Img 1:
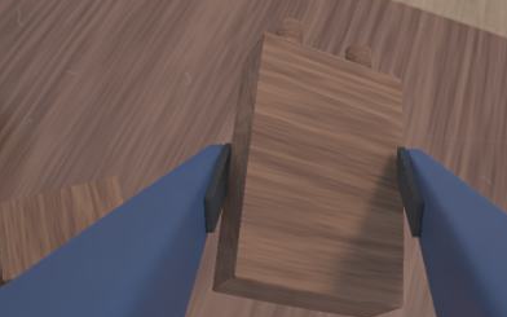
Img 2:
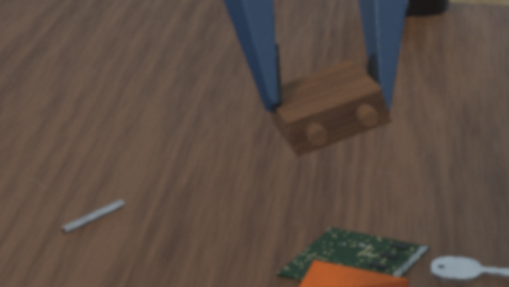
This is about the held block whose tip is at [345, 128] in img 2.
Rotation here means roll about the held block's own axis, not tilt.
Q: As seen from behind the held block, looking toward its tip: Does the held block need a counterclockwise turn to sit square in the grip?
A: yes

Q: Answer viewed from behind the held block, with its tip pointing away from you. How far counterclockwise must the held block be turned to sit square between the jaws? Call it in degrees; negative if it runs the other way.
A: 26

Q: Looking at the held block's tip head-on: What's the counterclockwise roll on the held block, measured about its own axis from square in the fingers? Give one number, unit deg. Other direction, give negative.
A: 26

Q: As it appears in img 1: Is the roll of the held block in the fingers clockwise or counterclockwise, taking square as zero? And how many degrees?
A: 26 degrees clockwise
